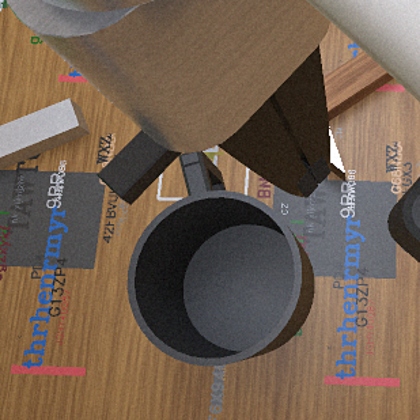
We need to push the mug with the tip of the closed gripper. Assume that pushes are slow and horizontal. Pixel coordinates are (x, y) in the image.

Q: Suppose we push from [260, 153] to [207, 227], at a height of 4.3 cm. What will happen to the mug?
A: It slides, and turns counterclockwise by about 30° (seen from above).
